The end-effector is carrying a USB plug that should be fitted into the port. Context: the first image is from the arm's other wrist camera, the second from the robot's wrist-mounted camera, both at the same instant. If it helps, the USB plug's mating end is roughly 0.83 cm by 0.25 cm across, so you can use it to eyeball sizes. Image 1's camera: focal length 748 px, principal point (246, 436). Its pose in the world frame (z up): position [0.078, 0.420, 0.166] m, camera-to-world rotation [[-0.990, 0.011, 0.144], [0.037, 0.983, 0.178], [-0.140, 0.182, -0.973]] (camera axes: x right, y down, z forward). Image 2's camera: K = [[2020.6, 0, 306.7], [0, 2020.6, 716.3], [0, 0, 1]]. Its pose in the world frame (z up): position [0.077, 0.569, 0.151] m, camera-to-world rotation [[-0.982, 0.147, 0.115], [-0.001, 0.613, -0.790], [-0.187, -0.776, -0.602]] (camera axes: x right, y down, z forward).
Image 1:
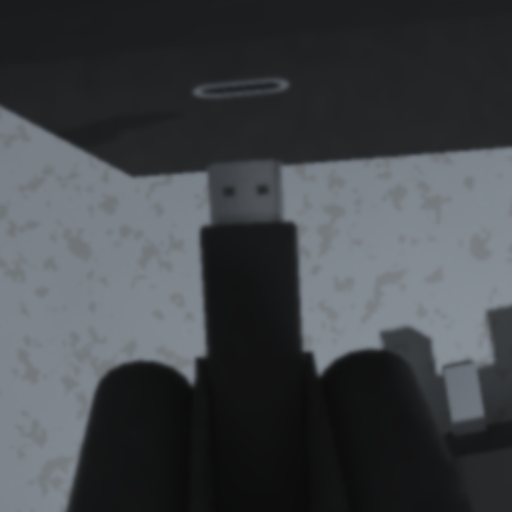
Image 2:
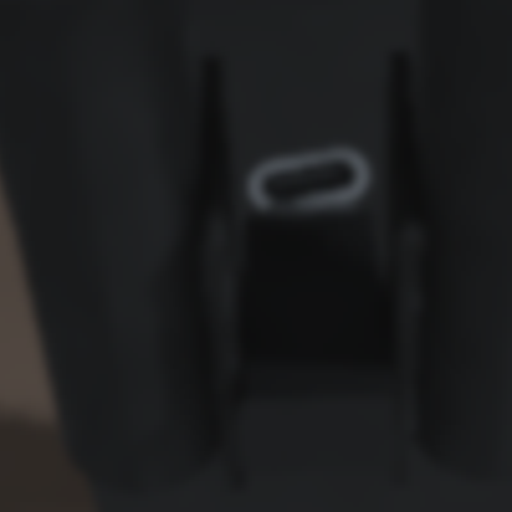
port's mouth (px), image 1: (240, 88)
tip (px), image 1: (244, 162)
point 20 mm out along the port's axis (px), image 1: (250, 275)
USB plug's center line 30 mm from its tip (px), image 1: (258, 433)
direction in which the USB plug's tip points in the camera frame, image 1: [-0.05, -1.00, -0.08]
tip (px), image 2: (309, 214)
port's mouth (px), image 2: (308, 181)
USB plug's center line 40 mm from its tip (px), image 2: (316, 398)
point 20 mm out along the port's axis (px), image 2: (312, 279)
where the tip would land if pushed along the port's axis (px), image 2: (308, 178)
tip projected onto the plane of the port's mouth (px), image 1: (240, 87)

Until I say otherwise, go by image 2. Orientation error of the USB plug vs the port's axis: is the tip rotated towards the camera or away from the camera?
away

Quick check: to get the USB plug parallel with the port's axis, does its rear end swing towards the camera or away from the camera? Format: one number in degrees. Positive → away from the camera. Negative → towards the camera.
5.8

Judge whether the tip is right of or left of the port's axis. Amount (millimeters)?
0.0 mm

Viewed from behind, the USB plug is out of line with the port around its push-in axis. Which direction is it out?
Clockwise

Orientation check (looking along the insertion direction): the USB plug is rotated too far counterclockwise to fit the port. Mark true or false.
False

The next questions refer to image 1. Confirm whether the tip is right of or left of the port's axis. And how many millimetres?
0.0 mm
